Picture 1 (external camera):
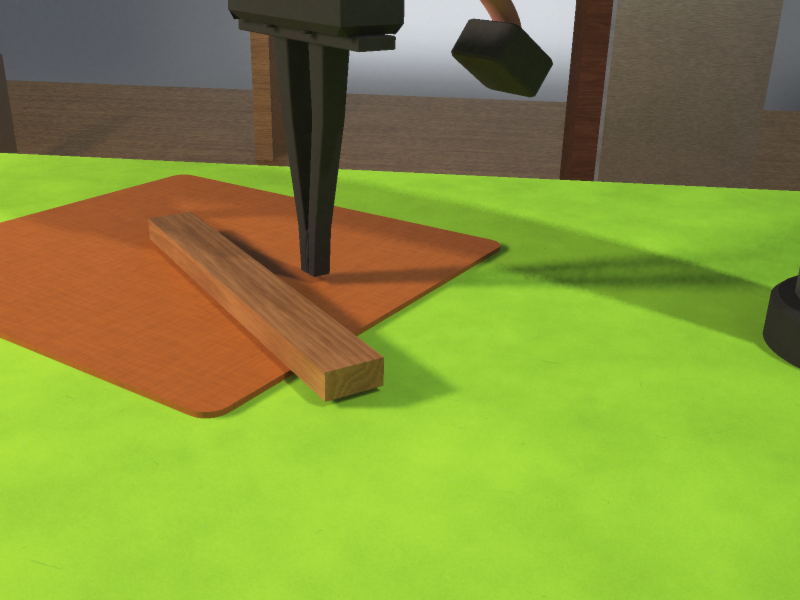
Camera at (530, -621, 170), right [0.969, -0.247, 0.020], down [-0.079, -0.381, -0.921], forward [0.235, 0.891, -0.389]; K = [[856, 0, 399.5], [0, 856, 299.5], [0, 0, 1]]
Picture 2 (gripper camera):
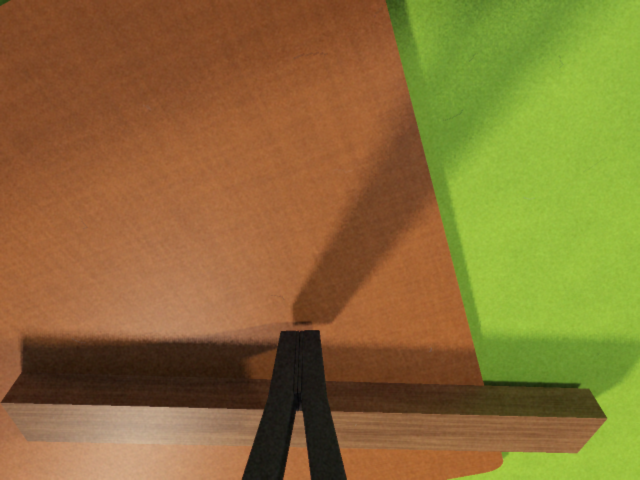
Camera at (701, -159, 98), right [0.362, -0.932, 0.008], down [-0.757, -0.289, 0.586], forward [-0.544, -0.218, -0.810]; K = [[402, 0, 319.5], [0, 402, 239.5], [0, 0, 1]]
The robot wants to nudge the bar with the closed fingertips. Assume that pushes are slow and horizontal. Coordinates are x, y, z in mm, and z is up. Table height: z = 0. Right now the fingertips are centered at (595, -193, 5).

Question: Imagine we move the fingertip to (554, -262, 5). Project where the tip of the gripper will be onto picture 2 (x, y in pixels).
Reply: (416, 433)

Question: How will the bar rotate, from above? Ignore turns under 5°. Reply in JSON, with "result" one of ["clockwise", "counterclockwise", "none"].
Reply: {"result": "clockwise"}
